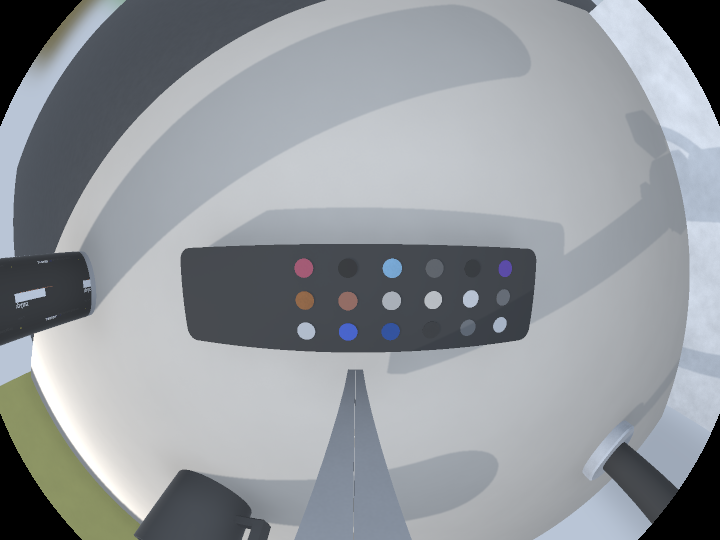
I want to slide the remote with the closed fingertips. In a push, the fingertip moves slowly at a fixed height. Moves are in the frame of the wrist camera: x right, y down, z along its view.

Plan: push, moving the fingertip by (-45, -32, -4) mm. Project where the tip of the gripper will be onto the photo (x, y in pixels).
(251, 311)

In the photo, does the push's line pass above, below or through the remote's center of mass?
Below it

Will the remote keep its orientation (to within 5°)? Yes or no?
No

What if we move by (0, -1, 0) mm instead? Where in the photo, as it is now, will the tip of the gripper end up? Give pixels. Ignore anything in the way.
(355, 380)

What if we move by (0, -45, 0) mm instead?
(354, 283)
